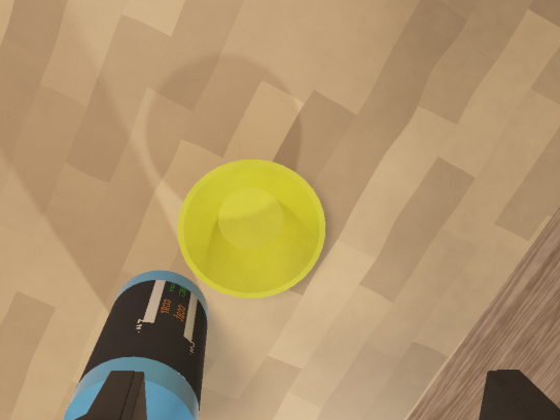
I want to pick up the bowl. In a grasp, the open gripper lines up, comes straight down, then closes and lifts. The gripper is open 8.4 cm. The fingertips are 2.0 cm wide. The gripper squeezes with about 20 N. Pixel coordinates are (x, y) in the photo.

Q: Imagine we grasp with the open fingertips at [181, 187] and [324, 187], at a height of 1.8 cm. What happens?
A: It's held firmly, and lifts cleanly.
